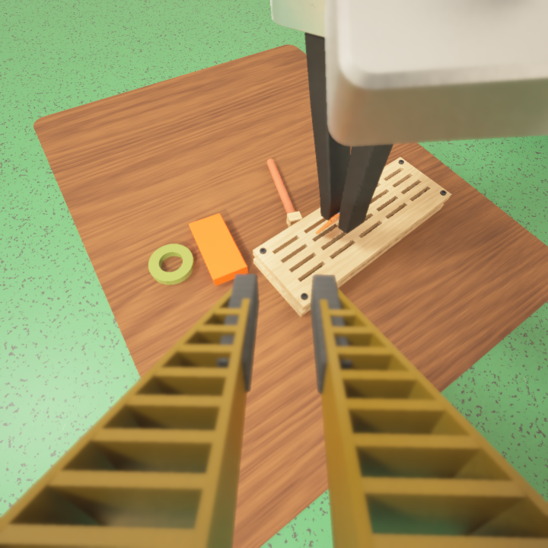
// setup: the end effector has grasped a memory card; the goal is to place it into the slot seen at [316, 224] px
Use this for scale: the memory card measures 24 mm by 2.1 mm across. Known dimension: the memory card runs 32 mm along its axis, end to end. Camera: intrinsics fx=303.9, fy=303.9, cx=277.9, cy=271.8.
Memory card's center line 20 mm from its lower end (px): (337,216)
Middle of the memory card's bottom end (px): (327,226)
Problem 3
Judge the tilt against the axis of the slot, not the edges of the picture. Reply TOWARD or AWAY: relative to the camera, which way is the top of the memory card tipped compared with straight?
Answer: TOWARD
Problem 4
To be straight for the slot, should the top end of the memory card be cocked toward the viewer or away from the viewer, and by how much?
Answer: Away from the viewer, 13°
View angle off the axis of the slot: 39 degrees
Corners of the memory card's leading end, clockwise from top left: (315,232), (337,217), (338,219), (316,234)
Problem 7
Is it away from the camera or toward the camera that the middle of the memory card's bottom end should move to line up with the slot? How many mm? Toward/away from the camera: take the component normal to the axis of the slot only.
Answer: Away, 1 mm
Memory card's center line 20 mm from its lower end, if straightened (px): (332,209)
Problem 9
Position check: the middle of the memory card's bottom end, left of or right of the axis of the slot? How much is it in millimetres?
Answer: Right, 8 mm
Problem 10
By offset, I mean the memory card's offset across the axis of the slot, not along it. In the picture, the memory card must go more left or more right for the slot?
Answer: More left
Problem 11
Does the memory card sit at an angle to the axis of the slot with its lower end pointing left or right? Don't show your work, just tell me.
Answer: Left
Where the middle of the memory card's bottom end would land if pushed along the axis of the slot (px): (326,228)
